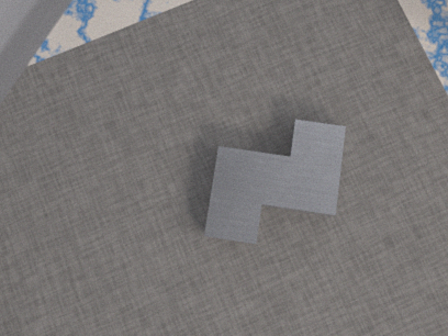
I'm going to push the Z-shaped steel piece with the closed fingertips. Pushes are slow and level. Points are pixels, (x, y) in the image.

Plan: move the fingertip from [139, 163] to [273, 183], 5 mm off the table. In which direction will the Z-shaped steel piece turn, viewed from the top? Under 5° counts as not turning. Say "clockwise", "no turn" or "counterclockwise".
no turn
